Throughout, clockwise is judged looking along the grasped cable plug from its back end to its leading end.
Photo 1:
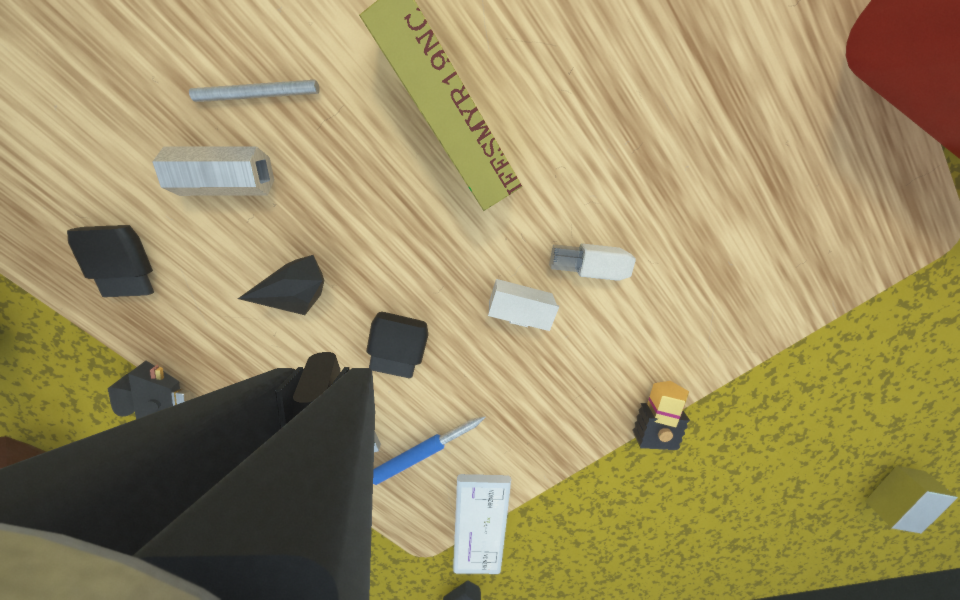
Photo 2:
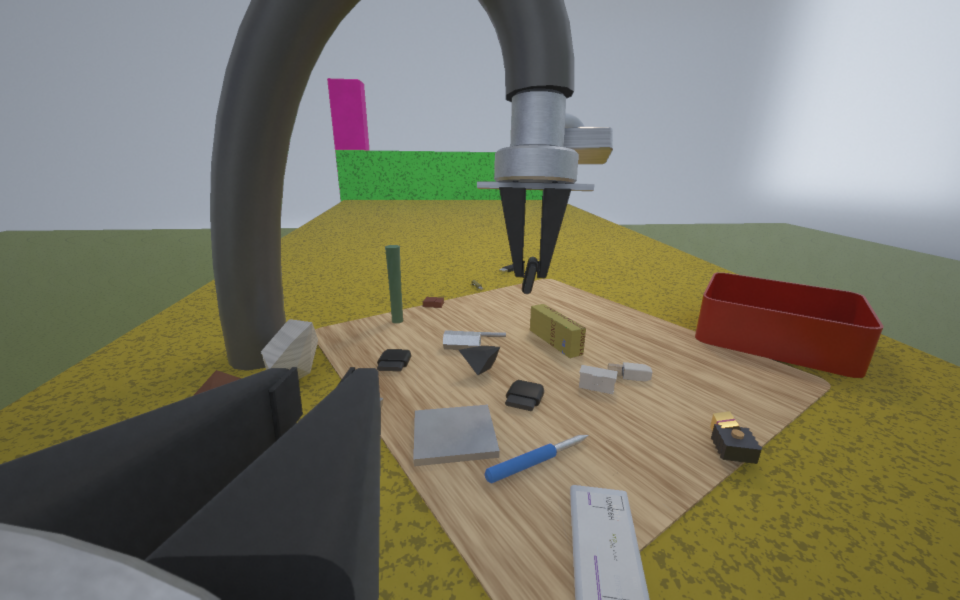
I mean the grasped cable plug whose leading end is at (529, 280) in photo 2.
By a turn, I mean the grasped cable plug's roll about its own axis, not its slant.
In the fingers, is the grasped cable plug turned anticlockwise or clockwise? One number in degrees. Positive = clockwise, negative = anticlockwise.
-11

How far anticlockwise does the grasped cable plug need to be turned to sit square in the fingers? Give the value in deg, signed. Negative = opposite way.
-11
